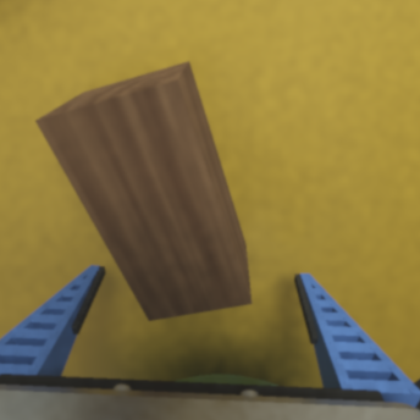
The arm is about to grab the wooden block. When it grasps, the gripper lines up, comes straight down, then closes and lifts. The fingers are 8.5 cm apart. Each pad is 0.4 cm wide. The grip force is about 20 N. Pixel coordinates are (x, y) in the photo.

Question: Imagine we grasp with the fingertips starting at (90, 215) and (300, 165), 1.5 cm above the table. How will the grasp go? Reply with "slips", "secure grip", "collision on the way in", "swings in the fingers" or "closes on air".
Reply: secure grip
